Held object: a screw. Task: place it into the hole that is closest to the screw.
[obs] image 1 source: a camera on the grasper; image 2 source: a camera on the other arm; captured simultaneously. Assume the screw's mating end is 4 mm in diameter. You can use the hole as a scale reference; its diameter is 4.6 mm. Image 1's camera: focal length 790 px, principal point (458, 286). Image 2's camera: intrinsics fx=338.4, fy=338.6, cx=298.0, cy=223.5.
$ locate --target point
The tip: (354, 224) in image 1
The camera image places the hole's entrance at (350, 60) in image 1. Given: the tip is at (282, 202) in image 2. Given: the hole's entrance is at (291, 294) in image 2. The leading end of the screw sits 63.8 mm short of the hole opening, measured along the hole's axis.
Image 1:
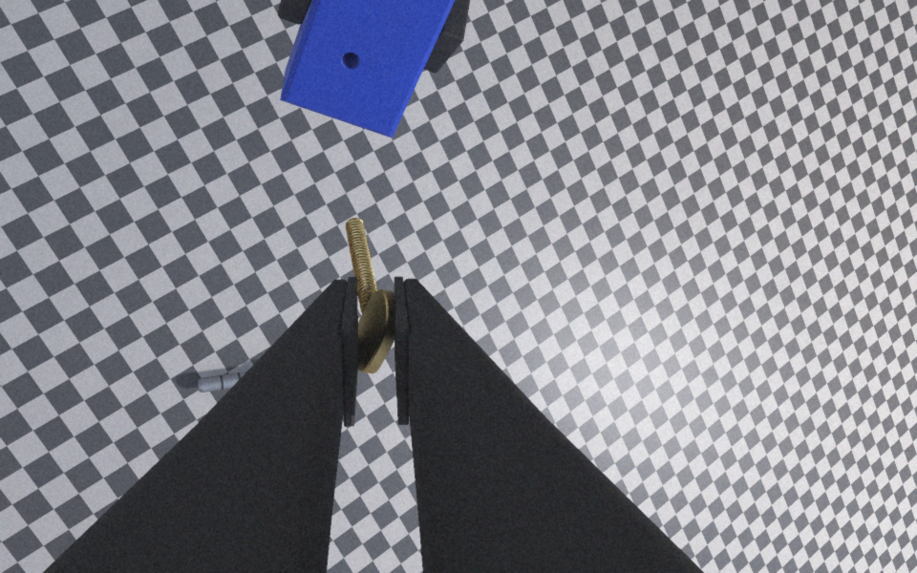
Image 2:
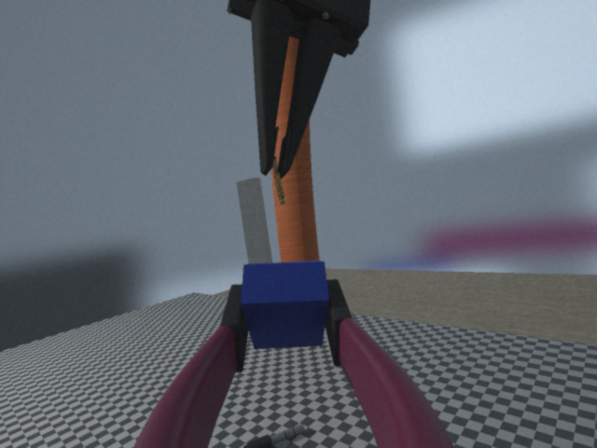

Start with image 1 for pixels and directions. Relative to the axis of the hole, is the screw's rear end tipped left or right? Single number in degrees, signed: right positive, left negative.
8.2

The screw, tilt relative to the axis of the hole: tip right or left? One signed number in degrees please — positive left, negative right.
8.2

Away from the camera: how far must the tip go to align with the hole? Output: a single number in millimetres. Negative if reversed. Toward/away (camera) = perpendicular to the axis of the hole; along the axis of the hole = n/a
-5

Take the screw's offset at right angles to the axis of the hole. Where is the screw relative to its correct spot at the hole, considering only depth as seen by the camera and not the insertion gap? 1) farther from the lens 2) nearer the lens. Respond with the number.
1

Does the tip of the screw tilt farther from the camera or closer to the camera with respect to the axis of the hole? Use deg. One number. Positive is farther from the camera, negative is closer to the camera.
-1.5

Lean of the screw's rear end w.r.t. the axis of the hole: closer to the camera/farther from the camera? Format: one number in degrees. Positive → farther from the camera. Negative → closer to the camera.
1.5
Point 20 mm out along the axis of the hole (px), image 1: (349, 99)
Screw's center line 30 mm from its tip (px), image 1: (374, 327)
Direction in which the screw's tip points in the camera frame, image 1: [-0.22, -0.70, 0.68]
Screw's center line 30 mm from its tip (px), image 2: (275, 169)
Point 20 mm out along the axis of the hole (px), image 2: (290, 259)
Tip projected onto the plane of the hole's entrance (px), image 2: (284, 298)
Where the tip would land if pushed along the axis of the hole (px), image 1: (358, 77)
